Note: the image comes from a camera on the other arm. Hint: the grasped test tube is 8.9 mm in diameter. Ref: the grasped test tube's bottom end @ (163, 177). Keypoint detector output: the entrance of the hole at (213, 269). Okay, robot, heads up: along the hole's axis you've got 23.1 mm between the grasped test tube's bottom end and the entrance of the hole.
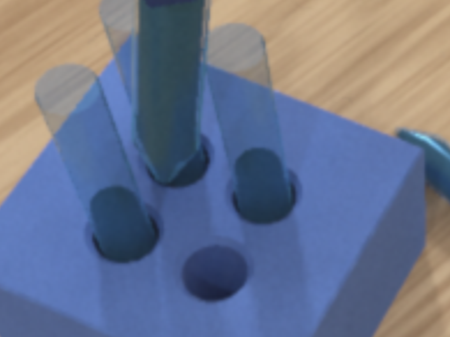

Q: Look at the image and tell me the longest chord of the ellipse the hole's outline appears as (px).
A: 68 px

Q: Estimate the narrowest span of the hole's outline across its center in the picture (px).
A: 56 px

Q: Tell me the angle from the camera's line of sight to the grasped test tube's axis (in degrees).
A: 40°

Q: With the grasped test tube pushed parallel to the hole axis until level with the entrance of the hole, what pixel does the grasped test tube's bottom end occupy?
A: (194, 272)

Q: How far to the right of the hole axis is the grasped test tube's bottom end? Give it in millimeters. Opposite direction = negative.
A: -3.0

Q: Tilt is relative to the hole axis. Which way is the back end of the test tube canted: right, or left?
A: It's canted right.

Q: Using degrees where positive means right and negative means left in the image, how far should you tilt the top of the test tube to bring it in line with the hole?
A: -13°

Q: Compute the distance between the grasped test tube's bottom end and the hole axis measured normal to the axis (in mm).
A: 3.0 mm
